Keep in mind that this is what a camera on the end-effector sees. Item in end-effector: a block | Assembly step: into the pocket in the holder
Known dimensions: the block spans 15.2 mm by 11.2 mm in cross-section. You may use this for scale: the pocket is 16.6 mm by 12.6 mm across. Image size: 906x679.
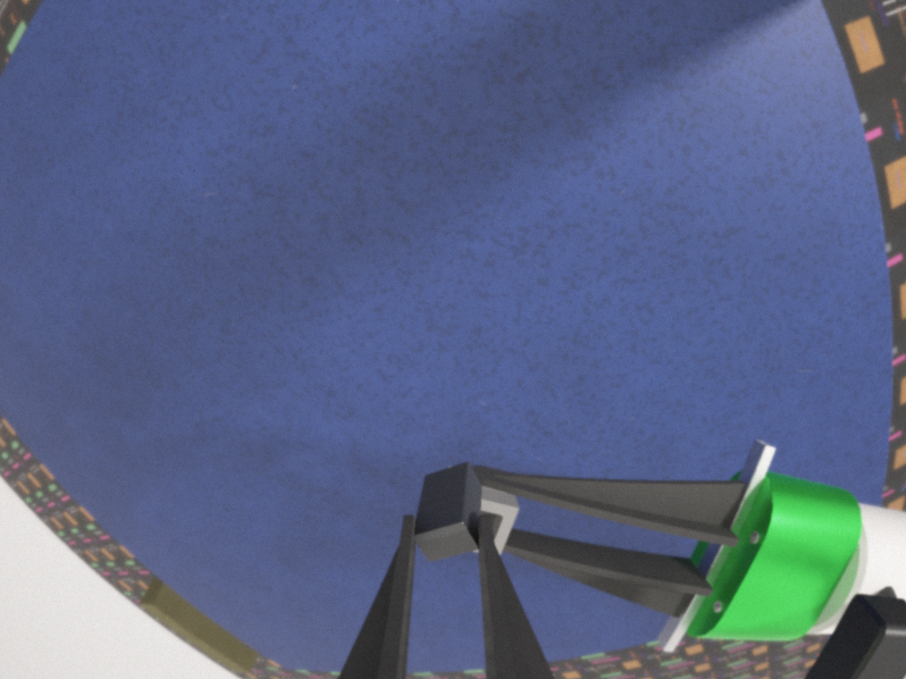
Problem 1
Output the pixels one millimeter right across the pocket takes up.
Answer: 2.9

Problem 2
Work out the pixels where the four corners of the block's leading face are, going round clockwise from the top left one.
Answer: x=424, y=475, x=468, y=460, x=482, y=487, x=439, y=500

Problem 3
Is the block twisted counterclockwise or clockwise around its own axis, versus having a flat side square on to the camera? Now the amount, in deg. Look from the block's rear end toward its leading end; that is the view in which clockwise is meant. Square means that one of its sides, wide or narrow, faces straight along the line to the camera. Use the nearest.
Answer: counterclockwise, 30°

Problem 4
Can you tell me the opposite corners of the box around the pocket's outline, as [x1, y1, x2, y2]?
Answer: [446, 504, 504, 545]

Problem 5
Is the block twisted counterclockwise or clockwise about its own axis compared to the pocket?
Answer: counterclockwise

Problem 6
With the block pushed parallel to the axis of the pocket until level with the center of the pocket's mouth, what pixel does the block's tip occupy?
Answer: x=453, y=472

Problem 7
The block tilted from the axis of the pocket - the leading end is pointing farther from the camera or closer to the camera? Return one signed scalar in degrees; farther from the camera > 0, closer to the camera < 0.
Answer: -14

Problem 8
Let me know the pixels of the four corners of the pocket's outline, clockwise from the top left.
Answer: x=457, y=504, x=504, y=515, x=492, y=545, x=446, y=534

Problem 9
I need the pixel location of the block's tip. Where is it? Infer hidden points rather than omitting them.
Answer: x=453, y=481

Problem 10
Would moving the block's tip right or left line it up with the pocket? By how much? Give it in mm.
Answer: right, 5.8 mm

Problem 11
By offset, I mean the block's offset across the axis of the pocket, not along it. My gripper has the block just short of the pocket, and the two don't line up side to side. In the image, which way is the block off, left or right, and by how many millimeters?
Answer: Left, 5.8 mm

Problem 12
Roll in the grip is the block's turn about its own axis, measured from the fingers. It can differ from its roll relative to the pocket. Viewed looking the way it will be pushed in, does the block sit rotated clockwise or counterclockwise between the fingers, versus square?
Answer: counterclockwise

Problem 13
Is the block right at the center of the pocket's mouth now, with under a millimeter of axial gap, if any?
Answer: no

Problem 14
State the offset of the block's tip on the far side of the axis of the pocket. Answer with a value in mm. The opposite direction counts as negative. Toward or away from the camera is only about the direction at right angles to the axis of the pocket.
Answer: -21.1

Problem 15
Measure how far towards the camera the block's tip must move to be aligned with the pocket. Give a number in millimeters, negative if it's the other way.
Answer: -21.1

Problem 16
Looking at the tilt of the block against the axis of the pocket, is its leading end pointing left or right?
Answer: right

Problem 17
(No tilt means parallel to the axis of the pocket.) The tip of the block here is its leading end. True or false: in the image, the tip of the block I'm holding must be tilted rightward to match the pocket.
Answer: False

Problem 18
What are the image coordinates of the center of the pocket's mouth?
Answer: x=475, y=525
